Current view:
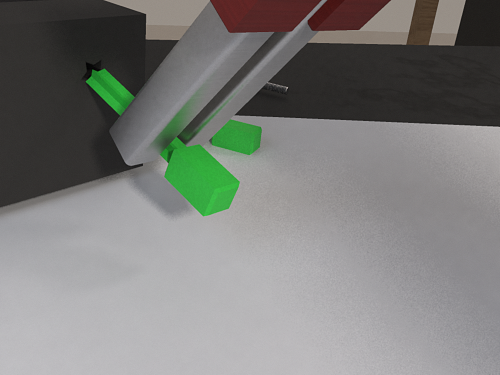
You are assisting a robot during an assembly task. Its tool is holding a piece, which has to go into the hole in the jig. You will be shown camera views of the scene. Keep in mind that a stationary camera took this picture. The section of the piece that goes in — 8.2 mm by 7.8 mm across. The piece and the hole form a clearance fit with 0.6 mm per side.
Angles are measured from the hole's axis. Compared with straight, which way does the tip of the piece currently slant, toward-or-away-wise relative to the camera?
Toward the camera
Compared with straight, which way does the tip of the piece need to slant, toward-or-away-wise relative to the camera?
Away from the camera
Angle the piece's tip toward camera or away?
away
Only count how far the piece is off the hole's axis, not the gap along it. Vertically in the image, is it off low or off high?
Low
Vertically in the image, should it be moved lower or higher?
Higher
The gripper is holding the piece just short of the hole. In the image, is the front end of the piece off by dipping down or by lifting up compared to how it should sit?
up
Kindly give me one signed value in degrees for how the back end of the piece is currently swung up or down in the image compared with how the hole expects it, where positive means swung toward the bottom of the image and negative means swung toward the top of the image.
+14°
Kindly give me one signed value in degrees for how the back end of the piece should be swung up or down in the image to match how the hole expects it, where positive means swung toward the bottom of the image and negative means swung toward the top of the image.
-14°
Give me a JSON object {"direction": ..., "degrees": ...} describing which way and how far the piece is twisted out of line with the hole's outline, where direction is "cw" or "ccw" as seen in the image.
{"direction": "cw", "degrees": 5}
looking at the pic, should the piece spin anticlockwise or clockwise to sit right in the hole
anticlockwise
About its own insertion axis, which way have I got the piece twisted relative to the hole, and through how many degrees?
Clockwise, through 5 degrees.
